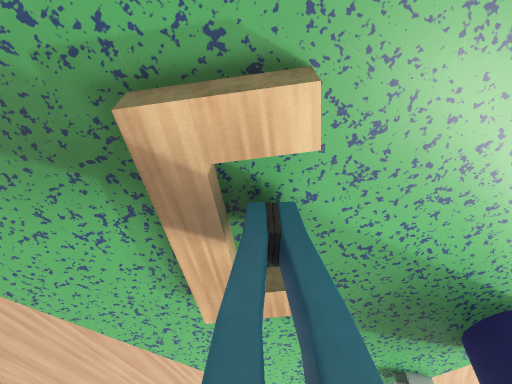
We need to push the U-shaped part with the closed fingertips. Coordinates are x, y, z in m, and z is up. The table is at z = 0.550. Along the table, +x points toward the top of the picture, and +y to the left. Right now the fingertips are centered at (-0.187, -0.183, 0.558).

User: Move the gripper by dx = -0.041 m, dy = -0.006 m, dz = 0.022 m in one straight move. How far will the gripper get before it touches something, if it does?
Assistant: All the way

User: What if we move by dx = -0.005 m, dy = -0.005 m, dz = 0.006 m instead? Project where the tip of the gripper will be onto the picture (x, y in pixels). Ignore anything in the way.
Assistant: (282, 238)

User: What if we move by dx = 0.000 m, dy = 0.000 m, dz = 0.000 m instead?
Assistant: (271, 220)

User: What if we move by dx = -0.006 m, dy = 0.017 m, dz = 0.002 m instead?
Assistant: (232, 233)

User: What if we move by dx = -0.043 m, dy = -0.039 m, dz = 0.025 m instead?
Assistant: (355, 322)

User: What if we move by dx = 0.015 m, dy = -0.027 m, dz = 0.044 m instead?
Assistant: (374, 281)
